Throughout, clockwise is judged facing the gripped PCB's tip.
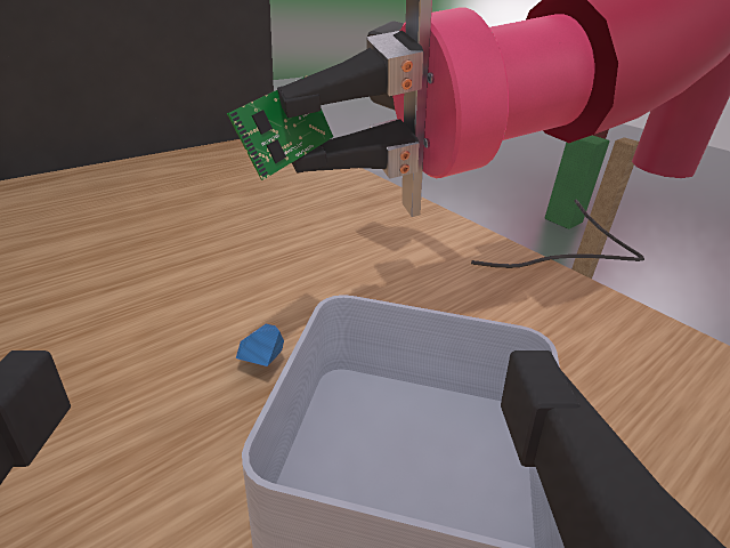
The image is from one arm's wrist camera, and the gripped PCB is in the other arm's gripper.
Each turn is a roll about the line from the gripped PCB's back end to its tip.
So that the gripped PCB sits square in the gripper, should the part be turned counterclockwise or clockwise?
clockwise
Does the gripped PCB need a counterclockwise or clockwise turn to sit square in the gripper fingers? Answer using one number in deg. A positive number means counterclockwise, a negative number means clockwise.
-28.5
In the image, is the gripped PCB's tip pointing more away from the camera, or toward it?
toward
